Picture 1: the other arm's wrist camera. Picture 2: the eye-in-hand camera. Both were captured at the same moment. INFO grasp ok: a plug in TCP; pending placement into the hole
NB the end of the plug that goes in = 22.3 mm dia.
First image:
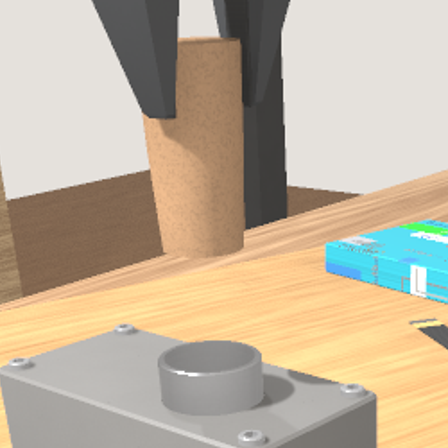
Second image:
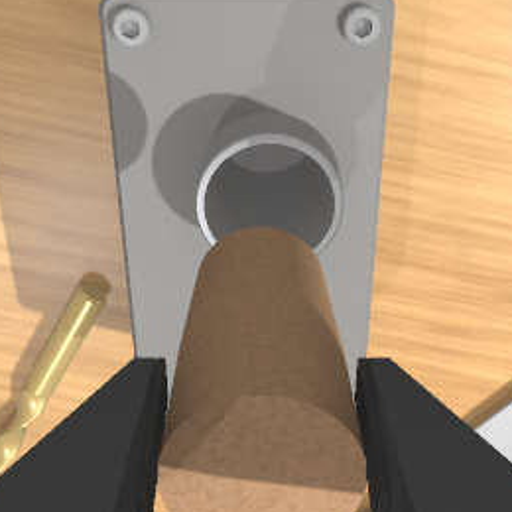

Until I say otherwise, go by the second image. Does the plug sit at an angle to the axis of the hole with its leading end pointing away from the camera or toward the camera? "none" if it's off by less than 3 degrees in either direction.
none
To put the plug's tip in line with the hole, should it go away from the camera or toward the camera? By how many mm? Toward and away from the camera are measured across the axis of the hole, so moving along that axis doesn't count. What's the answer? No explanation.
toward, 1 mm
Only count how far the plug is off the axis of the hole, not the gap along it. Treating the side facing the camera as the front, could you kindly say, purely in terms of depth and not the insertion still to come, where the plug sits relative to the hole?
Behind it
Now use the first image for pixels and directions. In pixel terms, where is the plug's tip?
(203, 248)
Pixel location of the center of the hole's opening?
(209, 356)
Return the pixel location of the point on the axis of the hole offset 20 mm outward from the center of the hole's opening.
(203, 277)
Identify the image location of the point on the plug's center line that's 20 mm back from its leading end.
(196, 160)
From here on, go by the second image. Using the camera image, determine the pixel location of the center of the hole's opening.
(269, 207)
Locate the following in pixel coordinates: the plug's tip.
(260, 284)
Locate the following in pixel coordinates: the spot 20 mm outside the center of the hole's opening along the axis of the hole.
(270, 259)
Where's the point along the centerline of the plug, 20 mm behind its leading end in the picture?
(261, 357)
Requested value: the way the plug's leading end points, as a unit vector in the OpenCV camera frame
[0.00, -0.59, 0.81]
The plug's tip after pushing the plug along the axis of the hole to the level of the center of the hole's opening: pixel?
(259, 212)
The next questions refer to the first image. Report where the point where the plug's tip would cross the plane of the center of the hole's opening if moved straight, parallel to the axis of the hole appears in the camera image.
(211, 353)
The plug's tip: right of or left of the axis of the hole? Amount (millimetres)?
right, 1 mm
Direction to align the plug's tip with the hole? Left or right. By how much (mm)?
left, 1 mm
